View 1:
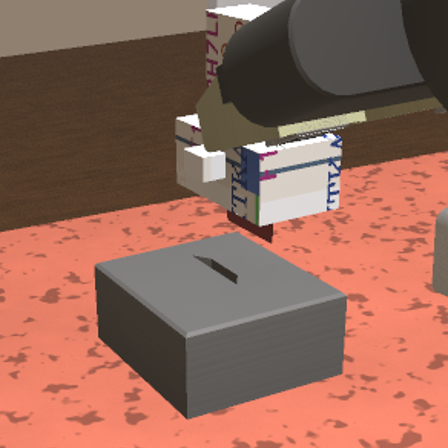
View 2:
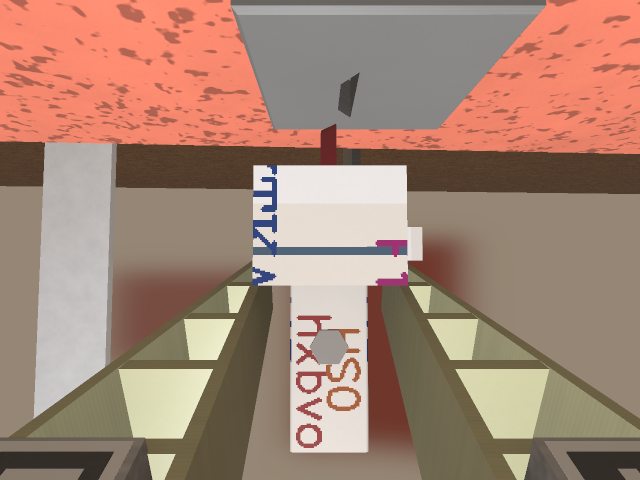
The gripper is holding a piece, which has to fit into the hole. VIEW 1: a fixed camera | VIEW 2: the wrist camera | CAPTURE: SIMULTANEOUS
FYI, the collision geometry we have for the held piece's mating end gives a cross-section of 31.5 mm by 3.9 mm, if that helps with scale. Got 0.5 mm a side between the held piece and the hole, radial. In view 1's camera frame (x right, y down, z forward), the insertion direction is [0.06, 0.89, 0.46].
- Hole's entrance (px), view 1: [218, 268]
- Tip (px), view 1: [253, 230]
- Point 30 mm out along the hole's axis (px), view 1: [218, 194]
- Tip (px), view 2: [327, 141]
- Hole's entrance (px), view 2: [346, 98]
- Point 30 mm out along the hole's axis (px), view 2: [347, 190]
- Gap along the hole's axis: 19 mm
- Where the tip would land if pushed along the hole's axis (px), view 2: [327, 77]
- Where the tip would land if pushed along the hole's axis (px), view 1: [252, 276]
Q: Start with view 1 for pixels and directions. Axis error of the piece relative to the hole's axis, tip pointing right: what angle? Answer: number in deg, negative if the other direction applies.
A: 0
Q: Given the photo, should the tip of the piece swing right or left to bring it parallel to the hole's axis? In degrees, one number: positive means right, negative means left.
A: 0
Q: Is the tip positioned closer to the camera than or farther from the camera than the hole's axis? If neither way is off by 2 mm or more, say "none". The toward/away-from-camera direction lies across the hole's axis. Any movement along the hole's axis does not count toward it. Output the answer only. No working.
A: Closer
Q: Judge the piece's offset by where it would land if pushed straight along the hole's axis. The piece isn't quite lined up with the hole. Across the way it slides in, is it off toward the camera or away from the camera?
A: toward
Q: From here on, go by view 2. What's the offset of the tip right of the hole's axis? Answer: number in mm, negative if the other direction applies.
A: -6
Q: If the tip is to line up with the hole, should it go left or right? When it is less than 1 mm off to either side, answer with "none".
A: Right
